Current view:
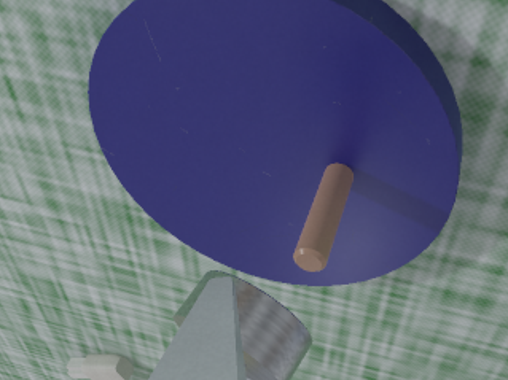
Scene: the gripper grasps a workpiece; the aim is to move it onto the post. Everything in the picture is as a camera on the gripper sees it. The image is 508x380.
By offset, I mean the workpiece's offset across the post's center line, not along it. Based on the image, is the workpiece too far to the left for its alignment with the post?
Yes

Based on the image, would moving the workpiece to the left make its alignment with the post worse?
Yes

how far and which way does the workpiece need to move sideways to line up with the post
7.8 mm right

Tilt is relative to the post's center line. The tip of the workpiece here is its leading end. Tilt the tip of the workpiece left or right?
Left

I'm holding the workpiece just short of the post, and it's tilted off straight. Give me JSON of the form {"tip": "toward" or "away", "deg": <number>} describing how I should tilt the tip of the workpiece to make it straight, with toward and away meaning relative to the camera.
{"tip": "away", "deg": 17.4}

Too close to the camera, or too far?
Too far.

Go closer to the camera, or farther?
Closer.
